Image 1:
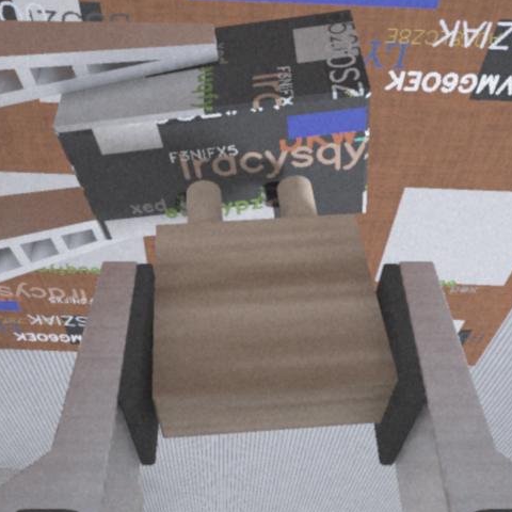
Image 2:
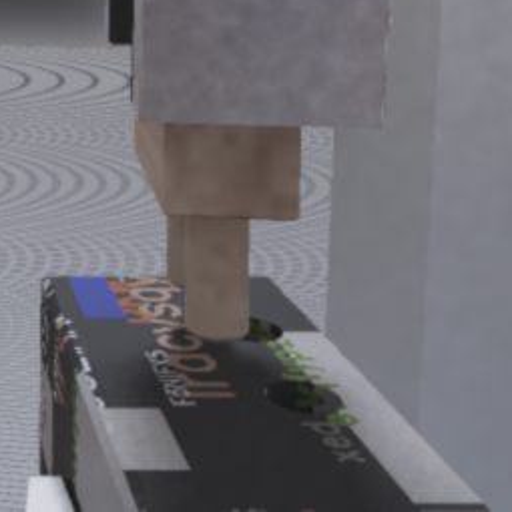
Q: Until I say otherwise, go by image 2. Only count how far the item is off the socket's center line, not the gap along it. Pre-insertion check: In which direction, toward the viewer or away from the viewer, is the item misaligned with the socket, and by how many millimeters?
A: Away from the viewer, 2 mm
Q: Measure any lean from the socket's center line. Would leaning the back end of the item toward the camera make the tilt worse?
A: No
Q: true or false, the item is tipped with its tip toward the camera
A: true
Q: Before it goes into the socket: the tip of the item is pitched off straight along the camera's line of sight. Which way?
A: Toward the lens
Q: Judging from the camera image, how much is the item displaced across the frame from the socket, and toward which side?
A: 8 mm toward the left
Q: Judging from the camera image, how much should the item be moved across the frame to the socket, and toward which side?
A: 8 mm toward the right
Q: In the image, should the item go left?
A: No
